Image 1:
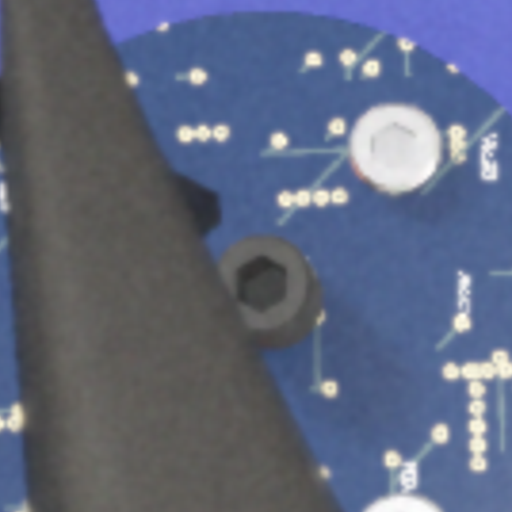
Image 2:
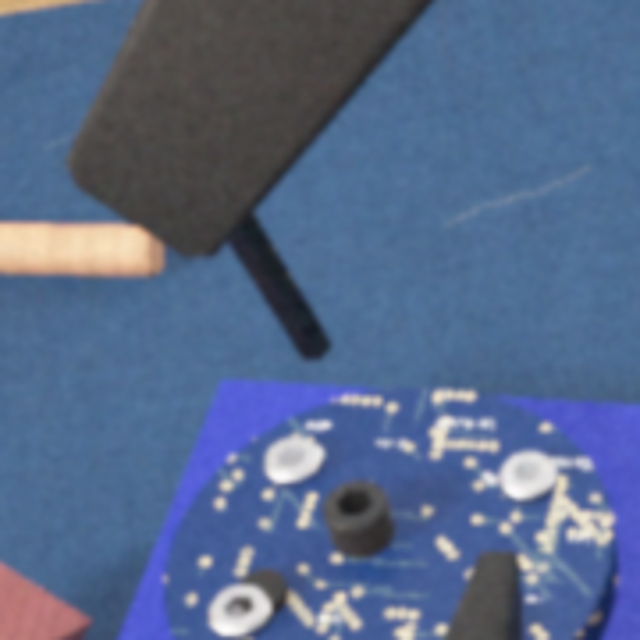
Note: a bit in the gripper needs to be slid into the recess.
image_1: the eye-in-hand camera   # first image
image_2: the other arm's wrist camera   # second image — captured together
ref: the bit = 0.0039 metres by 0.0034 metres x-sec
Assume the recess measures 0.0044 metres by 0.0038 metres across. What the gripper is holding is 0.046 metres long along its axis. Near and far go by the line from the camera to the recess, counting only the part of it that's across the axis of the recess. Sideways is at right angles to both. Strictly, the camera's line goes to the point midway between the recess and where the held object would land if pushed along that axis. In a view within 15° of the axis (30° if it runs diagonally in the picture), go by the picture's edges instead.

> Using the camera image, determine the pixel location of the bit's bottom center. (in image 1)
[198, 213]
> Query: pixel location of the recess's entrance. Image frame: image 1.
[261, 283]
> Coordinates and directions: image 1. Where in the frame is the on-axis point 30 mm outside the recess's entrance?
[185, 185]
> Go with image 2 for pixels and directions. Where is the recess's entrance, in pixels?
[354, 502]
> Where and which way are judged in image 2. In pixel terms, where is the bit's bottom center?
[314, 346]
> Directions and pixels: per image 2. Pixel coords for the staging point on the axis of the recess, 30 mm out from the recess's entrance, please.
[298, 314]
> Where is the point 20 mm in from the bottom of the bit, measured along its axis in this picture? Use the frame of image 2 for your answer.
[252, 245]
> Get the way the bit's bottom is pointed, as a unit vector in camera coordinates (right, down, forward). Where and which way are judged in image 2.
[0.06, 0.40, 0.91]
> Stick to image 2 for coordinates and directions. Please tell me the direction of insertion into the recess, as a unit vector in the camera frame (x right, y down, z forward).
[0.01, 0.64, 0.77]
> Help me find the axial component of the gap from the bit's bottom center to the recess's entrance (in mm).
25.3 mm
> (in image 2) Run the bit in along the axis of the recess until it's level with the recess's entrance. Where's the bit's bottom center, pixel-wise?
[360, 503]
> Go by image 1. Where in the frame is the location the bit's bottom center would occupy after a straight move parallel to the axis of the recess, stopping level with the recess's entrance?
[261, 293]
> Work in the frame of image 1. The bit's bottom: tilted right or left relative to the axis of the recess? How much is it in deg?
Hard to tell from this view: somewhere between 5.0° right and 42.0° right. I'd look again from closer, or from another side.
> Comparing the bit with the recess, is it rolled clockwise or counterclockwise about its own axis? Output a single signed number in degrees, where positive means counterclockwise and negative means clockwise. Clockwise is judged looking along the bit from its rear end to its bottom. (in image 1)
+2.4
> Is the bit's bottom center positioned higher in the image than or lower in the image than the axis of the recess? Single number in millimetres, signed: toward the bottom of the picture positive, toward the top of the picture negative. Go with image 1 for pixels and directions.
+0.7
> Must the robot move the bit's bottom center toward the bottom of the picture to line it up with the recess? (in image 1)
no
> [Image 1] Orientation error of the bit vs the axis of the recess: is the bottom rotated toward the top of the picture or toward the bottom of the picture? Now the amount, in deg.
Can't tell exactly from this view: somewhere between 25.0° up and 11.0° down. A closer look or another angle would help.
